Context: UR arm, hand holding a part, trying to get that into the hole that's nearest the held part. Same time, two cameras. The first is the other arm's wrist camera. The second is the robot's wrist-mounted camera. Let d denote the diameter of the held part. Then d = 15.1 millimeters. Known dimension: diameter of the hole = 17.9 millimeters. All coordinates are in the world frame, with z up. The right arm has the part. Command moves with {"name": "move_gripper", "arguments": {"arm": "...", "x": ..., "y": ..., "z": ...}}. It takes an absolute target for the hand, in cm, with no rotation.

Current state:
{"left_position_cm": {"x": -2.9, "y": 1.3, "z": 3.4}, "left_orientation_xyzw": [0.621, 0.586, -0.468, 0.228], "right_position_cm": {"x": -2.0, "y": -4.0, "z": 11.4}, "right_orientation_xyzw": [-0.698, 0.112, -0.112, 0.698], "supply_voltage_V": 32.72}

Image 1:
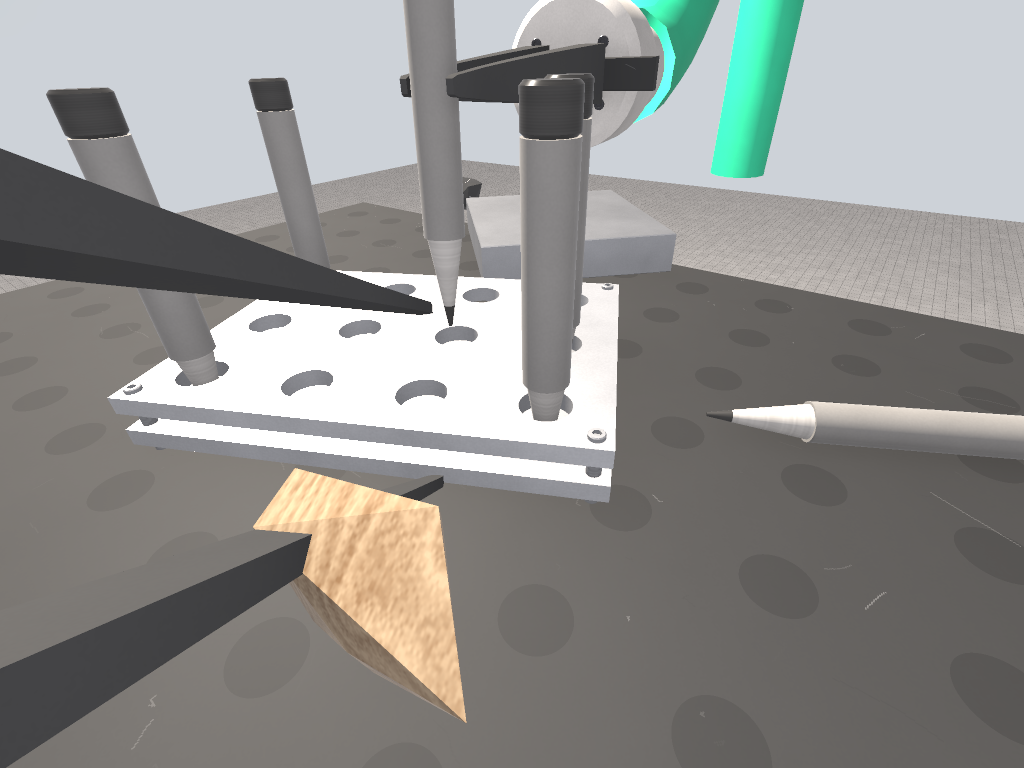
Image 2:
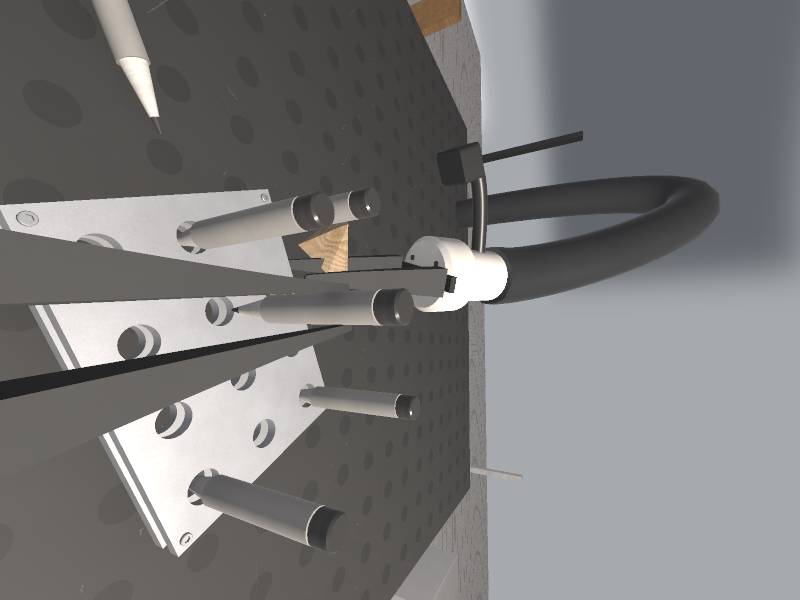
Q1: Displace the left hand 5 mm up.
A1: {"name": "move_gripper", "arguments": {"arm": "left", "x": -2.9, "y": 1.3, "z": 3.9}}

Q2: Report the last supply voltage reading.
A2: 32.72 V
